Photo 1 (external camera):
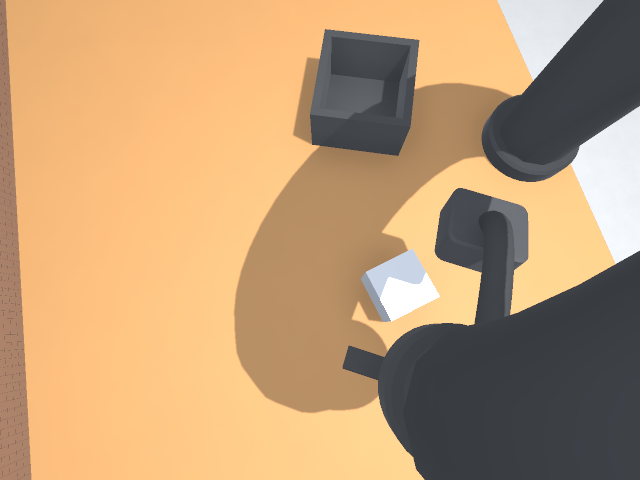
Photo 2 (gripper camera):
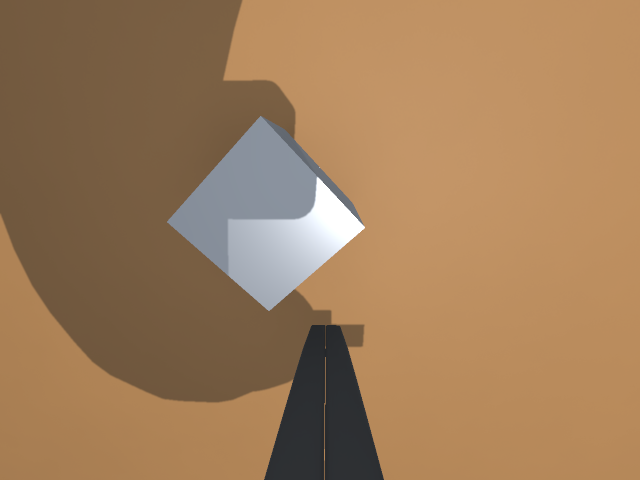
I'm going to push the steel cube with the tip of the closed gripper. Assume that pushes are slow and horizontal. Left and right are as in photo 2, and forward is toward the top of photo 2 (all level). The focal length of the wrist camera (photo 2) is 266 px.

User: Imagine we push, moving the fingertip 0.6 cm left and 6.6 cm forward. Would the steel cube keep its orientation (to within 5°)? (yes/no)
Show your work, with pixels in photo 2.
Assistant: The push goes from (325, 333) to (311, 202).
In photo 2, it goes mostly up.
The center of mass is at (277, 210). Projected to the push's height, it's at (281, 206).
The push's line passes right of the center of mass.
Pushing up, right of the center of mass, turns it counterclockwise.
Answer: no

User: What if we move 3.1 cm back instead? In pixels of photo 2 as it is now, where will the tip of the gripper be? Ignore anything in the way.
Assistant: (325, 381)
